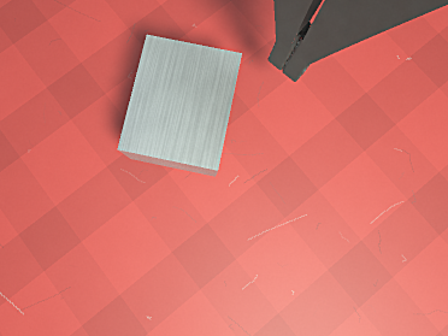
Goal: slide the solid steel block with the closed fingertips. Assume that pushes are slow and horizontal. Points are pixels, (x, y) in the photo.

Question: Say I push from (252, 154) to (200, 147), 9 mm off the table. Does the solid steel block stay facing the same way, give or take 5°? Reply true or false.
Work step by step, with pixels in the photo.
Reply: In the photo, it goes mostly left.
The center of mass is at (182, 109).
The push's line passes below the center of mass.
Pushing left, below the center of mass, turns it clockwise.
Answer: false
